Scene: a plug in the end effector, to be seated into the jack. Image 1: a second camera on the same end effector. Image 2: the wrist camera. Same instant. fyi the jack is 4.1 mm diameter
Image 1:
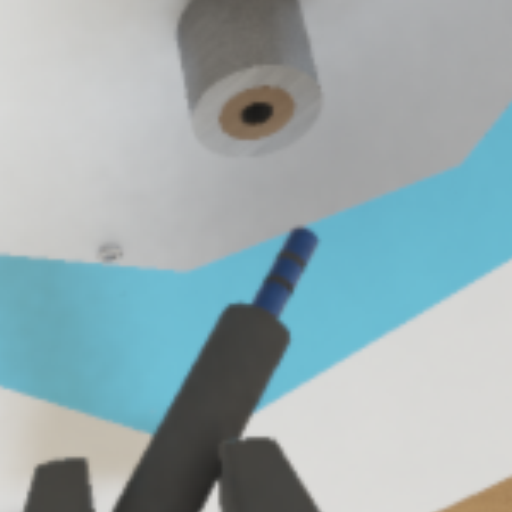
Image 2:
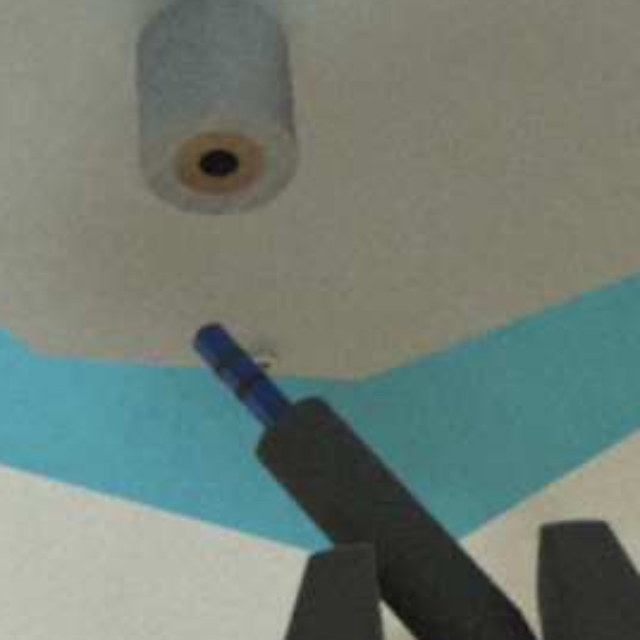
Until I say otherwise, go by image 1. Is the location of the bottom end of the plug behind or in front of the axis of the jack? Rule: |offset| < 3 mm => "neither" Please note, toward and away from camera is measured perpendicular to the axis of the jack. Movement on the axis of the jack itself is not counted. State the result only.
neither

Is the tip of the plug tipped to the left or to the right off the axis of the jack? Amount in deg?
right, 32°

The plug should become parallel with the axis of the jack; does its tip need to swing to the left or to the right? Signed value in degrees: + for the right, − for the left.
-32

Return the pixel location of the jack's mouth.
[256, 113]

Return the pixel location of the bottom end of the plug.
[306, 234]

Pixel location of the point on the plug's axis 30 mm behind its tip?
[193, 442]

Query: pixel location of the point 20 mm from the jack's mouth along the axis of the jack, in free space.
[284, 244]

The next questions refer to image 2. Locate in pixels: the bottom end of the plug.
[204, 333]

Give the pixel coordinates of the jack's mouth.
[218, 163]

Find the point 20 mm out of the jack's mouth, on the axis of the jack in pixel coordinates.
[228, 326]

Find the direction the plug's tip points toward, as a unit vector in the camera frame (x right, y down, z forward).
[-0.59, -0.69, 0.42]

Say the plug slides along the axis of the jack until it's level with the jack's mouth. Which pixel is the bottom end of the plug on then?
[196, 173]

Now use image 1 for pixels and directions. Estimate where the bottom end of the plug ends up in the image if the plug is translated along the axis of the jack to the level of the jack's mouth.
[277, 105]

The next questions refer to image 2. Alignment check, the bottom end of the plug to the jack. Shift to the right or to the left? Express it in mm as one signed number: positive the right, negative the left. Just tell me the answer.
+2.3

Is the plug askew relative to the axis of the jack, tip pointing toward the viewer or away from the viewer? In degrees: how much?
away, 4°

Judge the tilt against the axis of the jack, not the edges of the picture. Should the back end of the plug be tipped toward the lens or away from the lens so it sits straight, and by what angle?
Away from the lens, 4°
